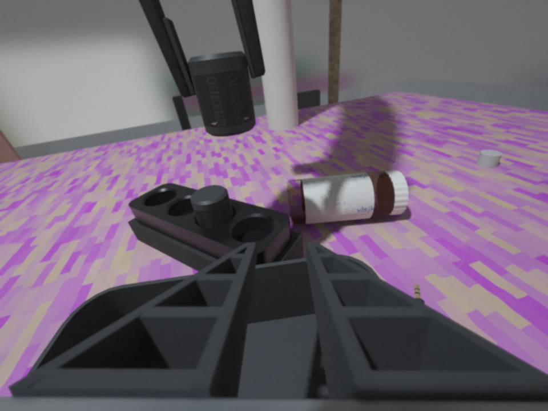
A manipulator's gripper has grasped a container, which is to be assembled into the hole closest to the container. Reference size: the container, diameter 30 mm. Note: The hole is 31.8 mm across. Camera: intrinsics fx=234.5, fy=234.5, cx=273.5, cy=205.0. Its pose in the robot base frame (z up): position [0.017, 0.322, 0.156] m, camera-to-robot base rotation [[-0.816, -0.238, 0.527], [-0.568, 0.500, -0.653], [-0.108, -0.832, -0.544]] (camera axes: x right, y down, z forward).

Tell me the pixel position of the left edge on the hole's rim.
(231, 231)

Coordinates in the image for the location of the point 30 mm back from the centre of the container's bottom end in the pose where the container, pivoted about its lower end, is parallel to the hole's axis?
(220, 72)

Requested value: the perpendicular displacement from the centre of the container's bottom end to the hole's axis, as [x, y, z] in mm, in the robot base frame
[-0.1, -0.3, 0.0]

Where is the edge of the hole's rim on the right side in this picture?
(271, 222)

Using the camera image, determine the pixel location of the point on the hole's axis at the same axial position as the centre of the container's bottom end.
(232, 129)

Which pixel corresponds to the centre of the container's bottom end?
(231, 129)

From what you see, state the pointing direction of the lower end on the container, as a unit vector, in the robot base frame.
[0.00, 0.01, -1.00]

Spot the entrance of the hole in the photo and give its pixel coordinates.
(251, 226)

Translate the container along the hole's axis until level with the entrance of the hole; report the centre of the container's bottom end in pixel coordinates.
(251, 227)

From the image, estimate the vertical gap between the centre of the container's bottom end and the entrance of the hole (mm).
74.2 mm

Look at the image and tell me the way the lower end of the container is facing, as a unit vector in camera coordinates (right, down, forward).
[0.11, 0.84, 0.54]

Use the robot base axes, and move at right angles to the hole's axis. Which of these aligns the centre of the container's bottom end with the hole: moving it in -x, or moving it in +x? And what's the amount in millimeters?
-x, 0.1 mm

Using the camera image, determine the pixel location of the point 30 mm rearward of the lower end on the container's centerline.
(220, 72)
